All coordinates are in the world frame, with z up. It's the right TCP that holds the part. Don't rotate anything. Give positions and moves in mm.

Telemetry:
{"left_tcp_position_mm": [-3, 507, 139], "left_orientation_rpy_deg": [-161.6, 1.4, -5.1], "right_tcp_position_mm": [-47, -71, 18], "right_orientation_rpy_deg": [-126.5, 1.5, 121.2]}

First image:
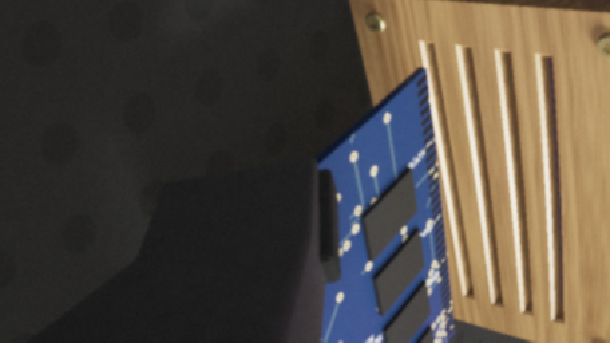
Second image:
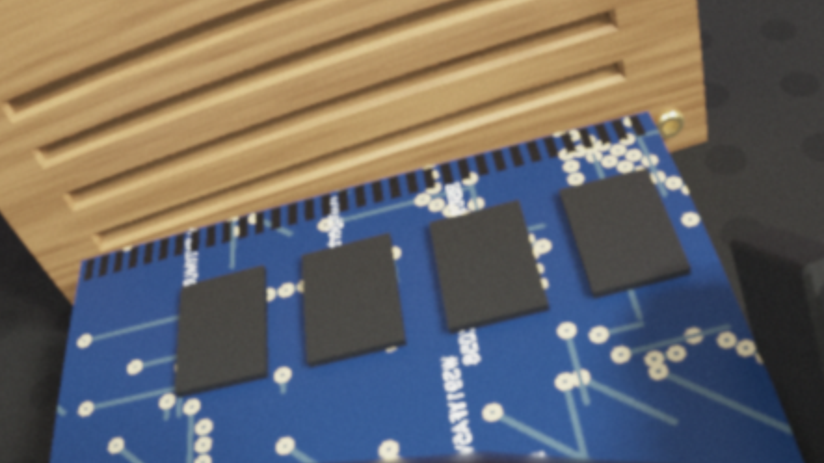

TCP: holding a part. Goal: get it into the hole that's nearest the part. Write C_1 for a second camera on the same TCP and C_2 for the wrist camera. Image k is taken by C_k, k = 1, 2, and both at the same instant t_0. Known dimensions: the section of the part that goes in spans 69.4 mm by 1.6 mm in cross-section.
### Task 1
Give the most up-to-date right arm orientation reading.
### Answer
[-126.5, 1.5, 121.2]
